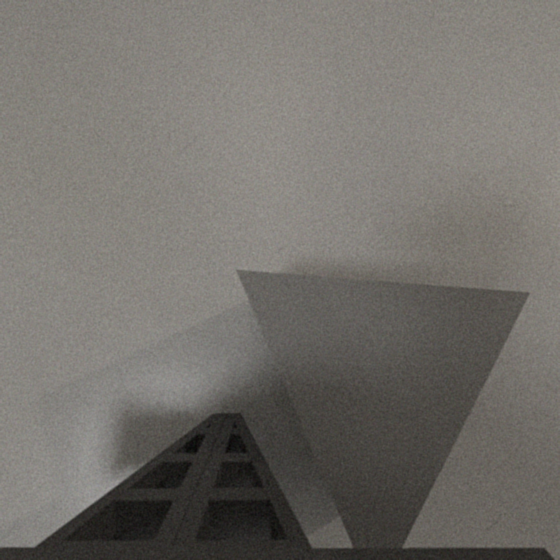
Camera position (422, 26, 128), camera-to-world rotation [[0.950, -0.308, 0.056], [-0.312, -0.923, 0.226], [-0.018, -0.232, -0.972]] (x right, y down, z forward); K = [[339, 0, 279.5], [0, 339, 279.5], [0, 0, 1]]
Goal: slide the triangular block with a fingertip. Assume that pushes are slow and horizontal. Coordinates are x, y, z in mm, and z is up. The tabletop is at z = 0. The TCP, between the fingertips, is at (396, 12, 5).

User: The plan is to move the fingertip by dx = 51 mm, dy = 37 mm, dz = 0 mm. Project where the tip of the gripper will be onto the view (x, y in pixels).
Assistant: (332, 280)

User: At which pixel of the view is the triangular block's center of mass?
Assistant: (360, 371)

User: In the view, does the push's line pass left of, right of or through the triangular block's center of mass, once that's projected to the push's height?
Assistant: Left of it

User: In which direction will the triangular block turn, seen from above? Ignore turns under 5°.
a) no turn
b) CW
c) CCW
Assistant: b

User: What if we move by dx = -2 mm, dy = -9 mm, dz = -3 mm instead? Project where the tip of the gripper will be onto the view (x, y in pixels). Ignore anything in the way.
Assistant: (231, 453)
